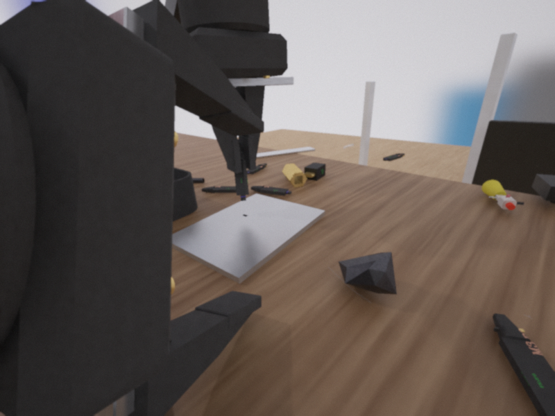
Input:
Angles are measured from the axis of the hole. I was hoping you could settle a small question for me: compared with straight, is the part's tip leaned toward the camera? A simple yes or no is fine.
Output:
Yes
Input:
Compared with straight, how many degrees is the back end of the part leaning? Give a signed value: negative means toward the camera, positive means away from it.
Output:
+19°
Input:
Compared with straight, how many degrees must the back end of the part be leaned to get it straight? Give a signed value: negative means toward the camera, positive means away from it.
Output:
-19°
